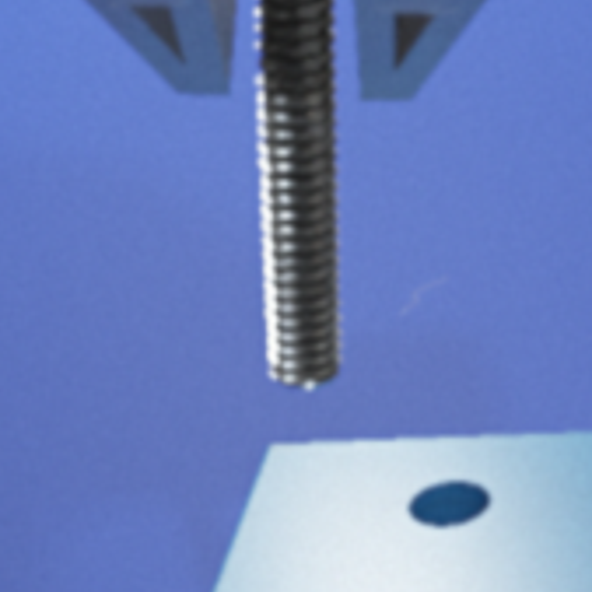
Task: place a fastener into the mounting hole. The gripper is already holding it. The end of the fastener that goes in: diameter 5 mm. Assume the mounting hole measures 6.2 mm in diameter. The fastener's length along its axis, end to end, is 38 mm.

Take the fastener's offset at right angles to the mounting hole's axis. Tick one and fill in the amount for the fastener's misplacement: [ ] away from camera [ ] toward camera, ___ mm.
Away from camera, 2 mm
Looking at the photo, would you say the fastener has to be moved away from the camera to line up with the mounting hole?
No
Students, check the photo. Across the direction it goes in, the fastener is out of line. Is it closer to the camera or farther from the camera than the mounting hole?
Farther
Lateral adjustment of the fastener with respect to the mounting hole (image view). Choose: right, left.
Right
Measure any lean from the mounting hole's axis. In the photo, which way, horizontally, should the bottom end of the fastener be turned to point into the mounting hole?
Right
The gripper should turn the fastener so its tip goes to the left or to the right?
So the tip goes to the right.
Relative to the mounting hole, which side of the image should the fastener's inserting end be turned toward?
Right
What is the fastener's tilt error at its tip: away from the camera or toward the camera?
The tip is off by 6° away from the camera.
